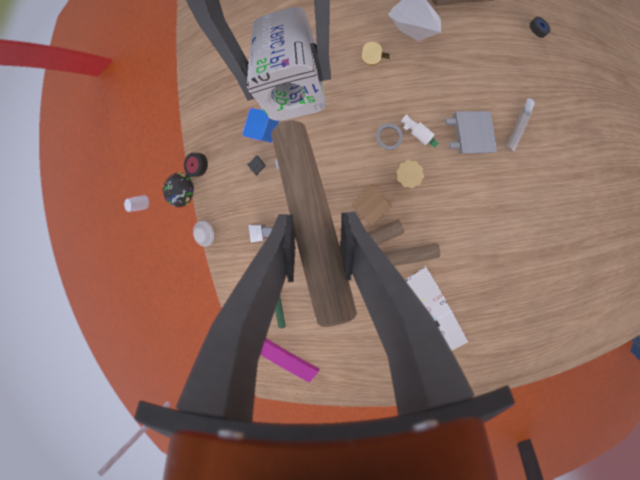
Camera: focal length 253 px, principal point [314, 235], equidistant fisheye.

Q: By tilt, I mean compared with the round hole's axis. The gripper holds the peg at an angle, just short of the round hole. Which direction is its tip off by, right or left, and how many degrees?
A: Left, 9 degrees
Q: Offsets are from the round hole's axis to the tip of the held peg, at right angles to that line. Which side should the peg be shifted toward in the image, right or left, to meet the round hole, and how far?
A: Right, 1.2 mm
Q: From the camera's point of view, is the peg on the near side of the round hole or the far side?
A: The near side.
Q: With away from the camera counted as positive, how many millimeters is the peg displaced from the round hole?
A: -3.6 mm
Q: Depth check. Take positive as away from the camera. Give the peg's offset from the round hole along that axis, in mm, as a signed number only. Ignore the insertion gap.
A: -3.6
